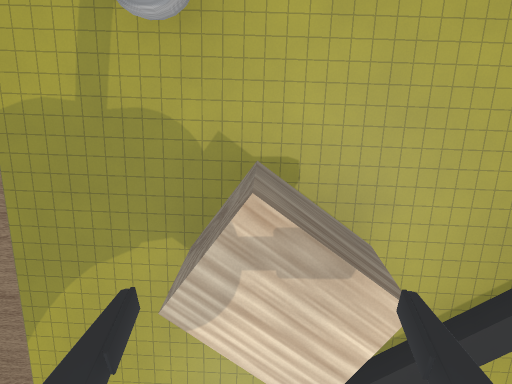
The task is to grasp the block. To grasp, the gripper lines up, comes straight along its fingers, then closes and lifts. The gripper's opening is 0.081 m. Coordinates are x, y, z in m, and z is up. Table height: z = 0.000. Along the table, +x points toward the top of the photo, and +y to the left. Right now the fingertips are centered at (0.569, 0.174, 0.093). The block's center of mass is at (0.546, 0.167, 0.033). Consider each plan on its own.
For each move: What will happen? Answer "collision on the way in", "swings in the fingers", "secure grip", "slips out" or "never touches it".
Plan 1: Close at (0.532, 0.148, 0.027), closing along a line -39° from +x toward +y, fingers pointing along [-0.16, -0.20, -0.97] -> secure grip
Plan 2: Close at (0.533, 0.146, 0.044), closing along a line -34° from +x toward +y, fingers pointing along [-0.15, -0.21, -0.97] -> secure grip
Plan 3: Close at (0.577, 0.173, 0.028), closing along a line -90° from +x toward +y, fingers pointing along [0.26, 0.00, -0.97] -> slips out
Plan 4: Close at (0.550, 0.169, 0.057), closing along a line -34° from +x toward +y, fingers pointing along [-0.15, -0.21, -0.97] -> secure grip
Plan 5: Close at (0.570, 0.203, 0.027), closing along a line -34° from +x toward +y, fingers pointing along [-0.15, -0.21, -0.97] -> slips out
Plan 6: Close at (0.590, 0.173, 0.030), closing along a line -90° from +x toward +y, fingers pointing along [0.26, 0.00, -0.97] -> slips out
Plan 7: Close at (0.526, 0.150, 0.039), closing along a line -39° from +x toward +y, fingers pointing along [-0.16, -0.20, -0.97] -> secure grip
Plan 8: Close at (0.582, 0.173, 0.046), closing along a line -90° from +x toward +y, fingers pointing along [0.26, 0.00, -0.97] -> slips out
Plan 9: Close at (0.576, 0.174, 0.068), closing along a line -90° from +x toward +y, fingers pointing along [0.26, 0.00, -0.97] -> never touches it
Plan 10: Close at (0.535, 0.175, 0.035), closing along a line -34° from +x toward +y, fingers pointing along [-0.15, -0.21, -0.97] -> collision on the way in
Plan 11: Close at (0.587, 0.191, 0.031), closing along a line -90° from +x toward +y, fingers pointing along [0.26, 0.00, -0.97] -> collision on the way in
